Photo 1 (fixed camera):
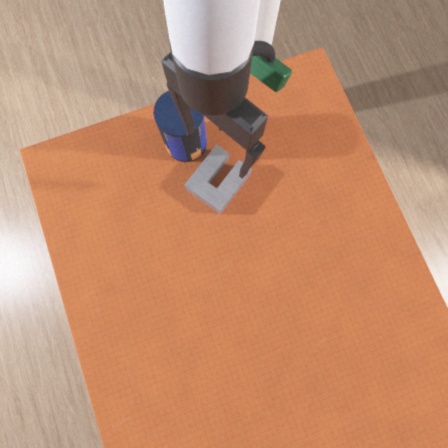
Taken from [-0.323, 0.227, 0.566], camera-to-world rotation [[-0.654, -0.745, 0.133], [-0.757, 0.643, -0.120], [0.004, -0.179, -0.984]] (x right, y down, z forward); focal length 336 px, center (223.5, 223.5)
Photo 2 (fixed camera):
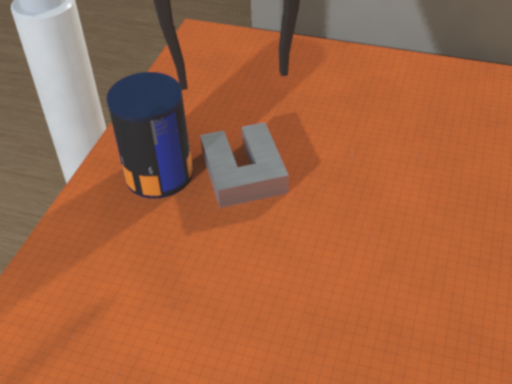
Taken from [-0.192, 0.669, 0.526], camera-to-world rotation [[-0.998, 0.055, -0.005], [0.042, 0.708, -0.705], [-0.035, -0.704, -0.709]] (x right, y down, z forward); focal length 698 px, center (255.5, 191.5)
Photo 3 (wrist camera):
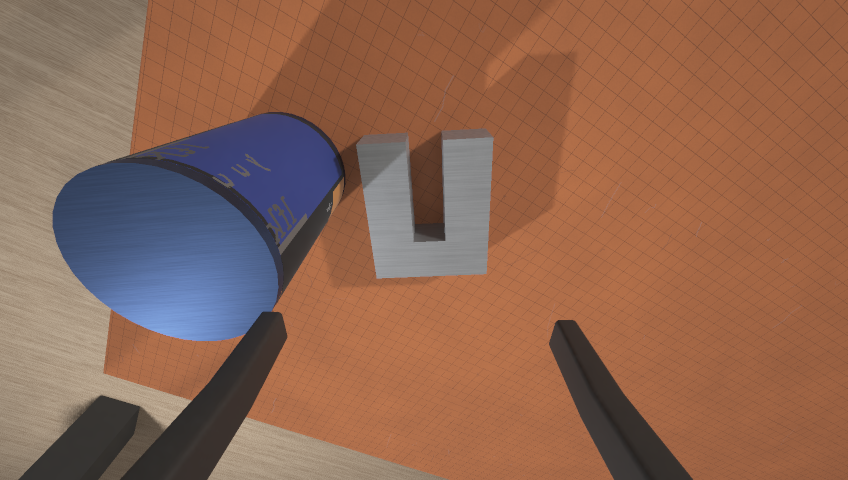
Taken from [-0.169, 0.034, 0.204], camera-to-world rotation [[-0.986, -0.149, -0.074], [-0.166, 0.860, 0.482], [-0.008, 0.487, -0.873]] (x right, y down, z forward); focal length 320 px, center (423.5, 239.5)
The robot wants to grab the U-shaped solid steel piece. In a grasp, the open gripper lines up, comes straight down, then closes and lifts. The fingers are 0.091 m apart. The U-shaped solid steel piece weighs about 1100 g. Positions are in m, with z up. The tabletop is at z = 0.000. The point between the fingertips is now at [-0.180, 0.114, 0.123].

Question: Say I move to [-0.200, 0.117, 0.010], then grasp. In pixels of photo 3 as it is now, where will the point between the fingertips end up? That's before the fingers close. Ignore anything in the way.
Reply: [452, 211]

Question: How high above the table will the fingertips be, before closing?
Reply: 0.010 m

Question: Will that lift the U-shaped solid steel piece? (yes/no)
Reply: no
